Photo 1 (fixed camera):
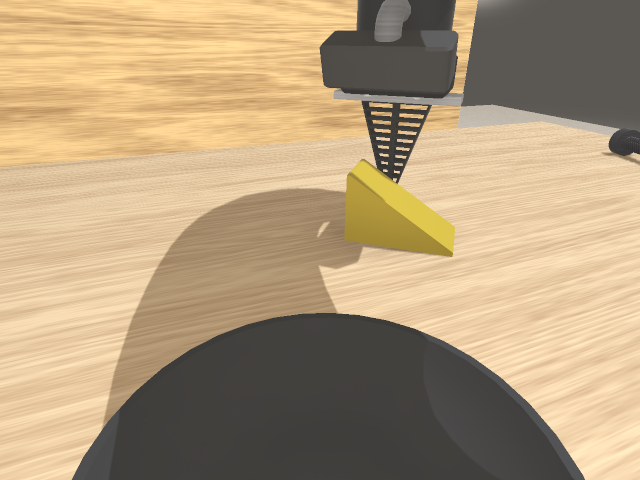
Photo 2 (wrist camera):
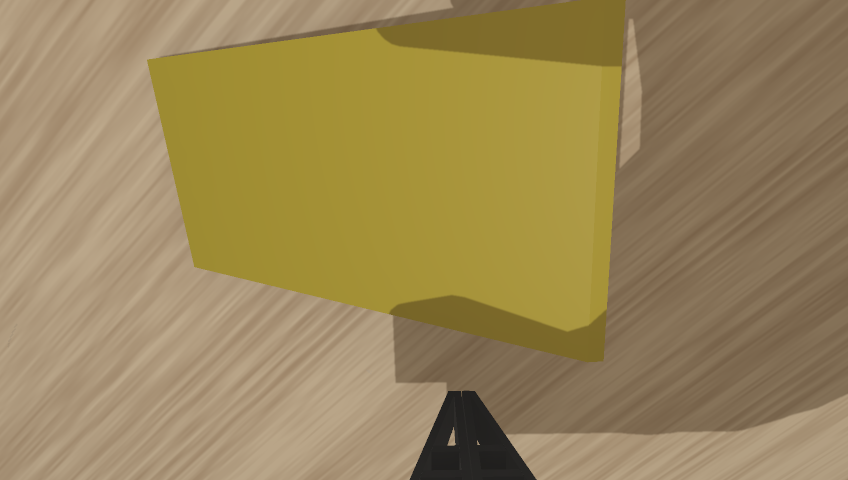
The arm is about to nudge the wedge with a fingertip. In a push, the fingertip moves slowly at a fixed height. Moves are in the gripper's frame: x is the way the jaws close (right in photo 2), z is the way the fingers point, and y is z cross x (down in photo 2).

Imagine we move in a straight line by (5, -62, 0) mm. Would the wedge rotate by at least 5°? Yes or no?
Yes

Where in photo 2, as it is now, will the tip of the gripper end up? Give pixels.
(494, 122)

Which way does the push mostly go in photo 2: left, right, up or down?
up

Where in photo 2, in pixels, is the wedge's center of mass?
(400, 167)

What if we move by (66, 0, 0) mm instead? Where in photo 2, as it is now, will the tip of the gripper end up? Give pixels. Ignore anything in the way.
(759, 402)
